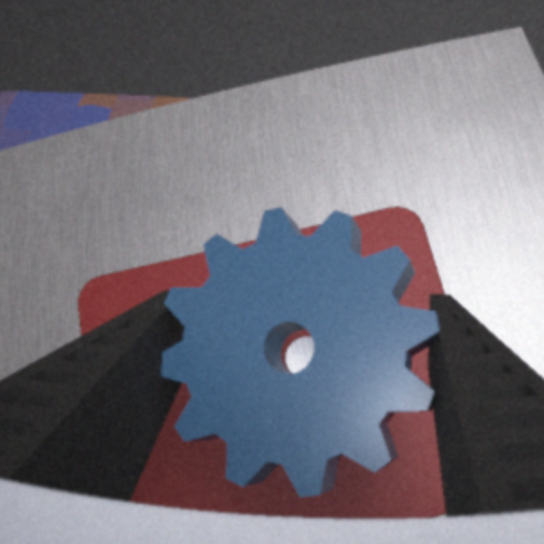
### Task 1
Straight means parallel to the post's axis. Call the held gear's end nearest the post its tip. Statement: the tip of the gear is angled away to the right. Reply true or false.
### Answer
true

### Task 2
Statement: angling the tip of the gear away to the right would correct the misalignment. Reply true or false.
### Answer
false
